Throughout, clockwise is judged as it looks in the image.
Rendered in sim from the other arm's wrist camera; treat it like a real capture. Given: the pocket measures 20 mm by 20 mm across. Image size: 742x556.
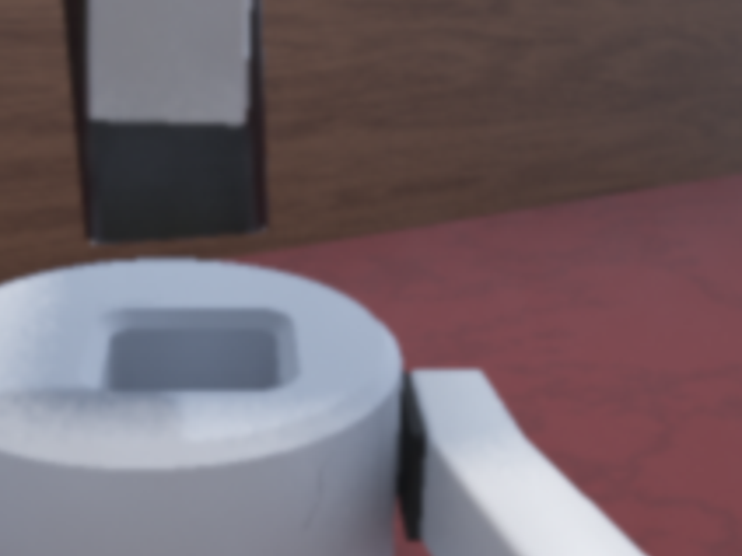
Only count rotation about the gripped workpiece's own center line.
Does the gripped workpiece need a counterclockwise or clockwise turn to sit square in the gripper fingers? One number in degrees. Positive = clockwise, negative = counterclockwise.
+4
